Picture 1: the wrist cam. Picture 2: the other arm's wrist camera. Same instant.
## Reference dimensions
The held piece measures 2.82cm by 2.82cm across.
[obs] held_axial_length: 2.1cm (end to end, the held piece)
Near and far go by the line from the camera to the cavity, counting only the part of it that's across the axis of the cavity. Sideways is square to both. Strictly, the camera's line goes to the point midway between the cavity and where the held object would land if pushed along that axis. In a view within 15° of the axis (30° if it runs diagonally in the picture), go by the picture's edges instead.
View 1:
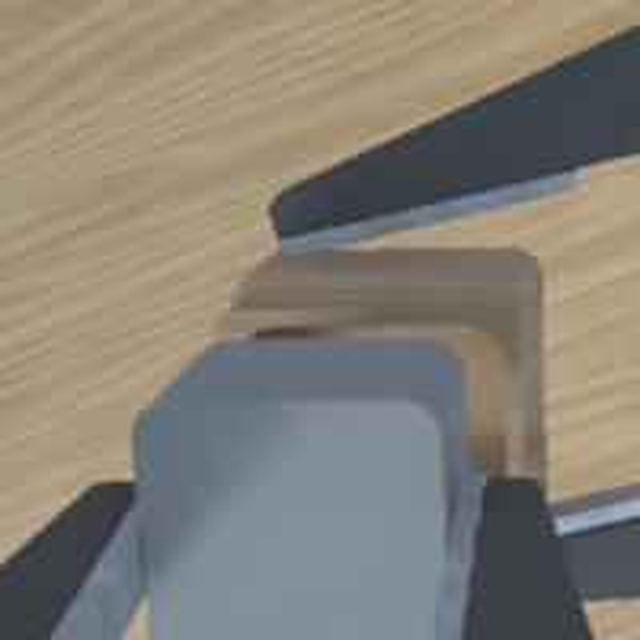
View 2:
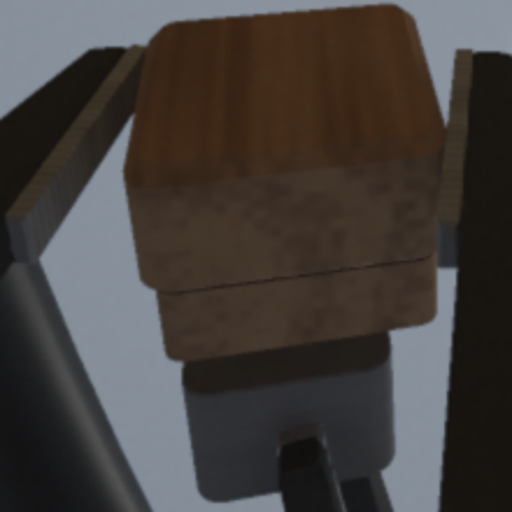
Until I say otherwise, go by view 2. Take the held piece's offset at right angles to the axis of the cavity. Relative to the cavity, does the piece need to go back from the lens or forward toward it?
Forward toward the lens, 2.2 mm.
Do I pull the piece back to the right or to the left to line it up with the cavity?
right
